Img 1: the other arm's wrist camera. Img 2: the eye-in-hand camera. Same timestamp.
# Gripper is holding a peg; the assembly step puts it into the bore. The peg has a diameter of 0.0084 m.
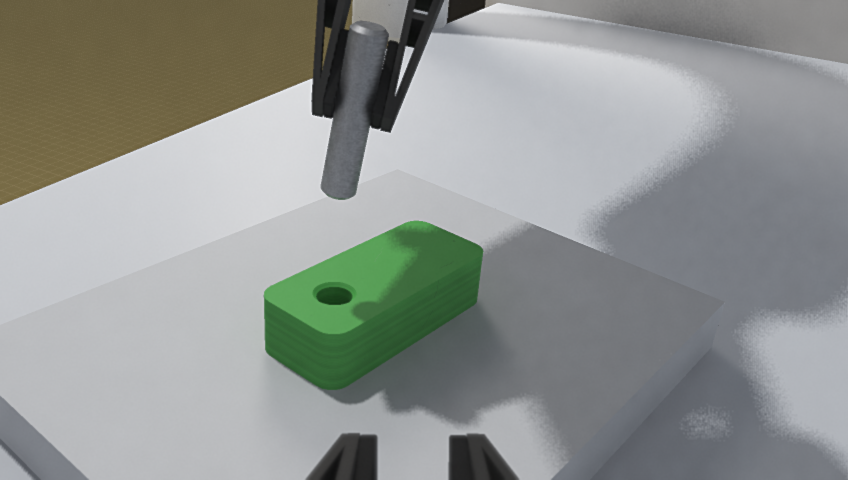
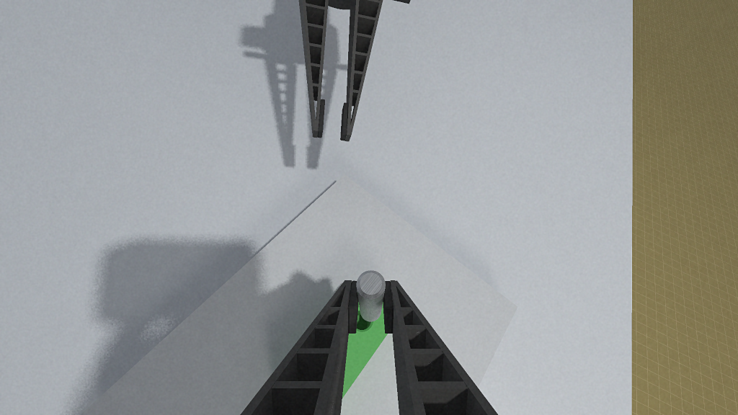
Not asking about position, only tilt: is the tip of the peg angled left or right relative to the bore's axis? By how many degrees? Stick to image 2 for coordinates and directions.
8.6 degrees right
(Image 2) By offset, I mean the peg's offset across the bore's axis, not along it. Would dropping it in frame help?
No
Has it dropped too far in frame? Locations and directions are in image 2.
Yes
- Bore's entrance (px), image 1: (334, 293)
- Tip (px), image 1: (337, 193)
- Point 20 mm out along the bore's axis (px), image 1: (336, 221)
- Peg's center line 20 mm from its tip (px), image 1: (353, 113)
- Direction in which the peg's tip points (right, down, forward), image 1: [-0.22, 0.85, 0.47]
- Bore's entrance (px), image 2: (362, 319)
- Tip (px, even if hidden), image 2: (370, 310)
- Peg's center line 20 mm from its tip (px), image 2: (370, 299)
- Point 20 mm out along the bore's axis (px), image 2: (368, 311)
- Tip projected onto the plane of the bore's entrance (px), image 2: (362, 321)
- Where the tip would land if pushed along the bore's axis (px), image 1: (334, 291)
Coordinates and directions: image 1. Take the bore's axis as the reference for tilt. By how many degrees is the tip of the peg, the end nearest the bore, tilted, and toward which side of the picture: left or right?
8.6° to the left
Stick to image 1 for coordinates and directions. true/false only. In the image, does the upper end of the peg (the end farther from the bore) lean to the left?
false
